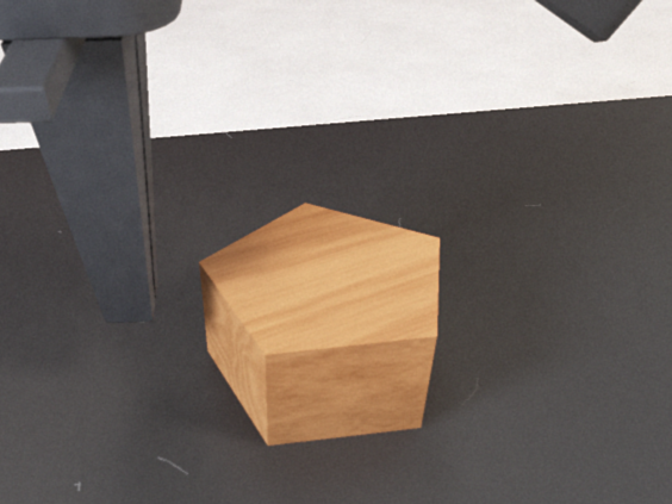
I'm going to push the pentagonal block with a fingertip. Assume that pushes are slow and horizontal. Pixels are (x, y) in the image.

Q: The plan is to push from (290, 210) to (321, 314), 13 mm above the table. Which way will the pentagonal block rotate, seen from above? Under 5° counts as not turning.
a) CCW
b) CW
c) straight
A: c
